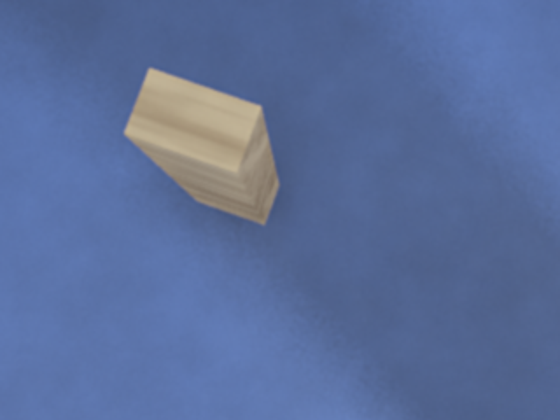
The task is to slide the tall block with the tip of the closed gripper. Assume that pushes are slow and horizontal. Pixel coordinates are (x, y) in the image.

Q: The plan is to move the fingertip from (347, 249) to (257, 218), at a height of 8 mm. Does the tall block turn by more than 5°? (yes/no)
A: yes

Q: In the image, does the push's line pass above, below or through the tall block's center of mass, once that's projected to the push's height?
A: Below it
